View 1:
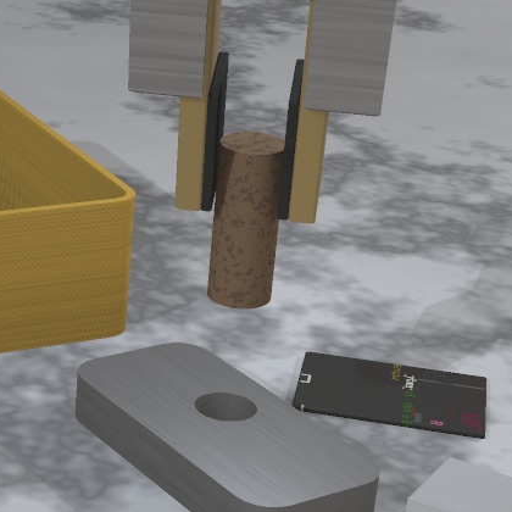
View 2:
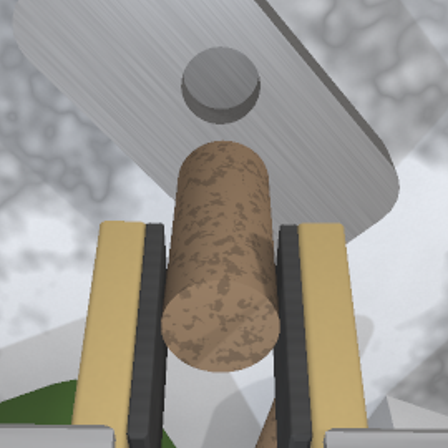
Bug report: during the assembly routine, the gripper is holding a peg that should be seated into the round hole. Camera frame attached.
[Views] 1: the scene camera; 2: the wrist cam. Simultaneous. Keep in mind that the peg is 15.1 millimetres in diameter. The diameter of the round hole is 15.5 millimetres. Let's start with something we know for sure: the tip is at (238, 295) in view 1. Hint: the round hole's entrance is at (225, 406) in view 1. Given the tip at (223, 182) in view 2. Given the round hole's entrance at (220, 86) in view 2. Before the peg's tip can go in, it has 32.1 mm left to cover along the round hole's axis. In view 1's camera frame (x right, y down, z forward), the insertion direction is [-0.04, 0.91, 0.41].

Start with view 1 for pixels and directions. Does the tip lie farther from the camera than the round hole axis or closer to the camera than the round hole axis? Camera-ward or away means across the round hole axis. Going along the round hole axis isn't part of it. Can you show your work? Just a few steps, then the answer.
View 1: tip at (238, 295), round hole at (225, 406)
View 2: tip at (223, 182), round hole at (220, 86)
Let g be the gap along the axis, d the offset away from view 1's camera, and s the offset to the right in view 1
s ≈ 0.4 mm
In view 1 it looks 26.6 mm out along the axis: 0.89 g + 0.45 d = 26.6
In view 2 it looks 15.3 mm out along the axis: 0.34 g - 0.94 d - 0.06 s = 15.3
Solving: g = 32.2 mm, d = -4.6 mm
Final answer: Closer
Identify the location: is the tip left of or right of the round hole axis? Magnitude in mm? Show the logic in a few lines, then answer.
Tip at (238, 295), round hole at (225, 406)
Gap along the axis ≈ 32.1 mm
Pushed straight in, it lands at (226, 415)
Its miss has a component of 1.7 px right
Scale that way ≈ 4.09 px/mm
Offset = 1.7 / 4.09 = 0.4 mm
Final answer: 0.4 mm right
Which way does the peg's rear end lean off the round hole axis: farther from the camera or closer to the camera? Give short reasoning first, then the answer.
If it were straight, the peg would be seen about 67° from end-on
It's seen about 65° from end-on
Its rear end leans 67 - 65 = 2° closer to the camera, so its tip points farther from the camera
Final answer: Closer
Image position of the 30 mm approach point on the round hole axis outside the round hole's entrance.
(237, 295)
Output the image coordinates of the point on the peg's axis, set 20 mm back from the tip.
(246, 217)
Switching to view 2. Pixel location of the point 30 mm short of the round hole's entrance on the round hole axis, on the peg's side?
(219, 151)
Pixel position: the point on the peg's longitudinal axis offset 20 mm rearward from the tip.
(221, 249)
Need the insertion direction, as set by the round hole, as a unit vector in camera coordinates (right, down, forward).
[0.01, -0.59, 0.80]
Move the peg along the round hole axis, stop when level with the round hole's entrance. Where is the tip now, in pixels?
(223, 108)
